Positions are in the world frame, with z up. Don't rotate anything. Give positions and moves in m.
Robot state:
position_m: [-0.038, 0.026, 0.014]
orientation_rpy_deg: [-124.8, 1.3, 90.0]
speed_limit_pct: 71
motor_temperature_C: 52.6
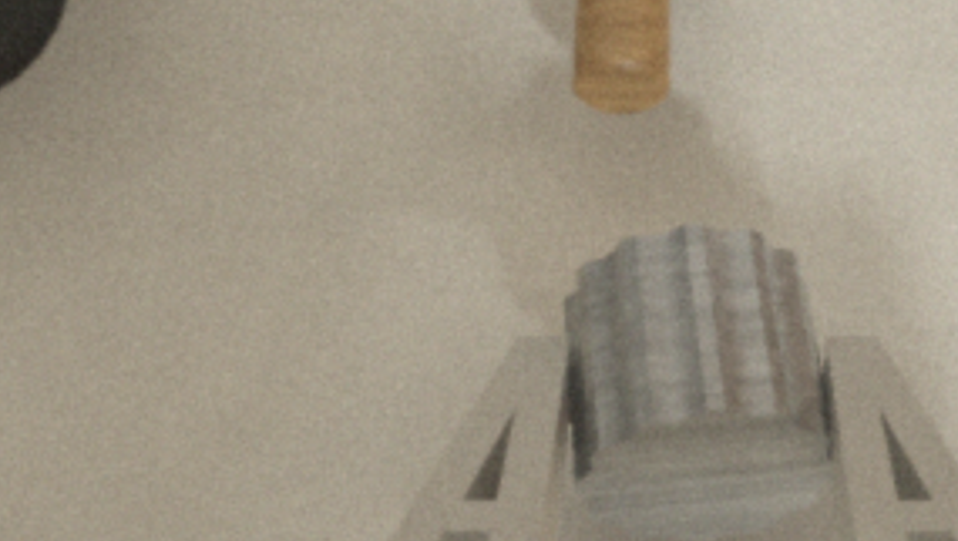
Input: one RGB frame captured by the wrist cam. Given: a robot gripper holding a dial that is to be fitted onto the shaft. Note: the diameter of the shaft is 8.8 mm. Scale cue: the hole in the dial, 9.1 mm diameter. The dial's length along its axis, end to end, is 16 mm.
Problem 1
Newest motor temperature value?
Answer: 52.6 C
